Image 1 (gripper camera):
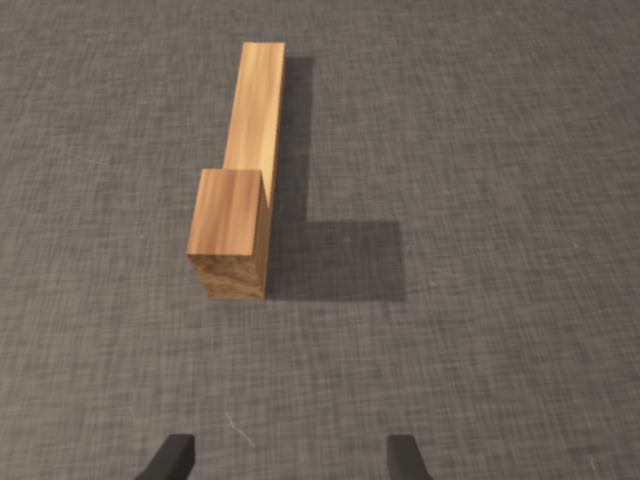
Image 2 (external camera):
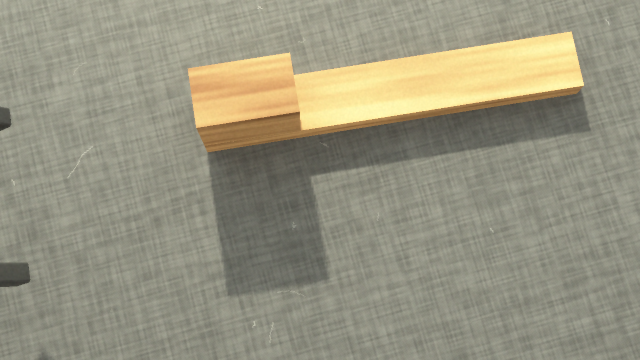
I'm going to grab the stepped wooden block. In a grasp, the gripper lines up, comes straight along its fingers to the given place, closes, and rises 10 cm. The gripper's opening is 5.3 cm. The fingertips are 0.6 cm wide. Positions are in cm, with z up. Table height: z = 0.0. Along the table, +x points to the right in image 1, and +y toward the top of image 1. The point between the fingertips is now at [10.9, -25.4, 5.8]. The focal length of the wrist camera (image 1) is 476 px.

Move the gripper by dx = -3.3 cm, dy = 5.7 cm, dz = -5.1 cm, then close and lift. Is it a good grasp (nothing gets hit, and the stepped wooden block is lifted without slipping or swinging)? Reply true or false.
false

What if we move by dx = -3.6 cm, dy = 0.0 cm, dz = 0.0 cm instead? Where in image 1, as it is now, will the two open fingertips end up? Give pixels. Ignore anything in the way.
[67, 449] and [257, 450]

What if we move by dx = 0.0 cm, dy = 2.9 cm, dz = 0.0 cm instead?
[208, 348] and [379, 348]
